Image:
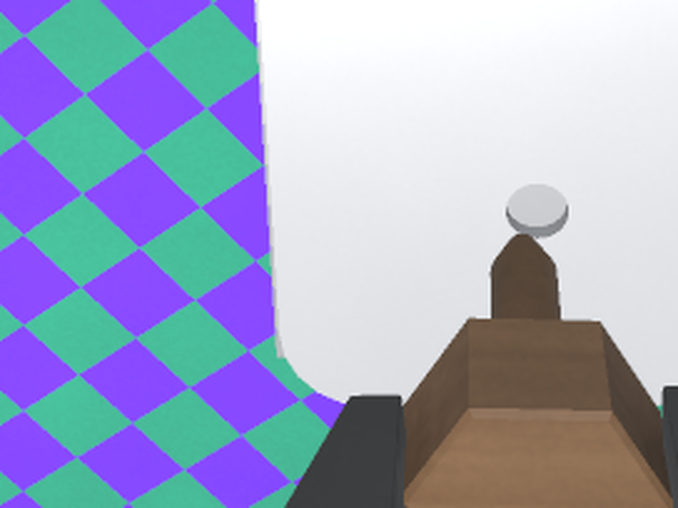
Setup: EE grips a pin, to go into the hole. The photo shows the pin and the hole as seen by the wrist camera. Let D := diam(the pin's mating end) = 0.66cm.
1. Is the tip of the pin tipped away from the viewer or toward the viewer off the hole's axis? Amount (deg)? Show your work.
Tip at (522, 245)
30 mm back along its center line: (537, 505)
If it were straight, that would be at (536, 484)
The difference has a component of 22.4 px away from the viewer
At about 10.23 px/mm, that's 22.4 / 10.23 = 2.2 mm
Its back end leans asin(2.2 / 30) = 4° that way, so its tip points toward the viewer
So: 4° toward

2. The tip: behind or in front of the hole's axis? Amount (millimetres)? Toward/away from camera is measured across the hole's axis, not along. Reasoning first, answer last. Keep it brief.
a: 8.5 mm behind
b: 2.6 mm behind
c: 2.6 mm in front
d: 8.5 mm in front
Tip at (522, 245), hole at (537, 211)
Gap along the axis ≈ 9.3 mm
Pushed straight in, it lands at (518, 191)
Its miss has a component of 20.6 px toward the viewer
Scale that way ≈ 8.03 px/mm
Offset = 20.6 / 8.03 = 2.6 mm
So: c

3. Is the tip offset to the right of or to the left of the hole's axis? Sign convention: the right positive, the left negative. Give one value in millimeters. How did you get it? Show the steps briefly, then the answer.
Tip at (522, 245), hole at (537, 211)
Gap along the axis ≈ 9.3 mm
Pushed straight in, it lands at (518, 191)
Its miss has a component of 17.0 px to the left
Scale that way ≈ 9.21 px/mm
Offset = 17.0 / 9.21 = 1.8 mm
So: -1.8

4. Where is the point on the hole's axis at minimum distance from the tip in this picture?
(541, 266)
